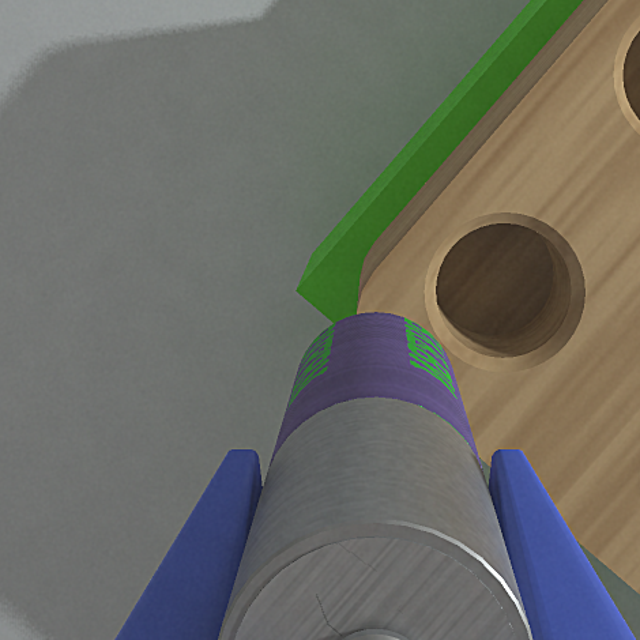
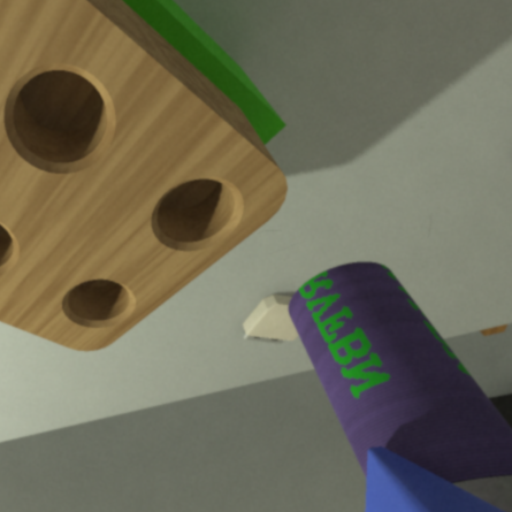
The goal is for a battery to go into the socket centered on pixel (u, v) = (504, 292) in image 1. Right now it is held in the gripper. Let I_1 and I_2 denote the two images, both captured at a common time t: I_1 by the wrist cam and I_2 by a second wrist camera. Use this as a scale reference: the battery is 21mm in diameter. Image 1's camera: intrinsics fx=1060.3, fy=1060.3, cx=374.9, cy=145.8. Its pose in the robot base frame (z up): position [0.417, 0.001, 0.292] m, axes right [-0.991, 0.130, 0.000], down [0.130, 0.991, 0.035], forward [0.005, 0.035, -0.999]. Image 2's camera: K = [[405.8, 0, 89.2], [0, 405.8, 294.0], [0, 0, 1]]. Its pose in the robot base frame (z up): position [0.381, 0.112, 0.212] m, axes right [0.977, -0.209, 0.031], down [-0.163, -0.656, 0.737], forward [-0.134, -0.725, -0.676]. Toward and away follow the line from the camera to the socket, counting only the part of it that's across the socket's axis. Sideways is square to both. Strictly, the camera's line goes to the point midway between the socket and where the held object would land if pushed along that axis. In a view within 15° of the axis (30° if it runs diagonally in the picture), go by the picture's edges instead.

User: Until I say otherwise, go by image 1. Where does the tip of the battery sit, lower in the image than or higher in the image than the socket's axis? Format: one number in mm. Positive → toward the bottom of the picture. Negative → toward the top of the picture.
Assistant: 6
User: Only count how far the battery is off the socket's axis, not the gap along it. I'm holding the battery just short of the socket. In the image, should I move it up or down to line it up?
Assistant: up
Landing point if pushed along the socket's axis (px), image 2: (276, 192)
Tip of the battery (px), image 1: (375, 391)
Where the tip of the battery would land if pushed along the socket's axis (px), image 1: (375, 328)
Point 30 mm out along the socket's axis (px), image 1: (531, 330)
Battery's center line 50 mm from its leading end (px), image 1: (375, 552)
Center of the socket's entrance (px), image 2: (196, 216)
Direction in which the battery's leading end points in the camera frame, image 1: [0.00, -0.04, 1.00]
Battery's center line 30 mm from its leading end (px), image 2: (418, 429)
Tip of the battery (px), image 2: (338, 295)
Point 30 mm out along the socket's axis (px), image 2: (222, 291)
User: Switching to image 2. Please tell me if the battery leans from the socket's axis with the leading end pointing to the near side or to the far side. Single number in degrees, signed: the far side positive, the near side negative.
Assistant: 0
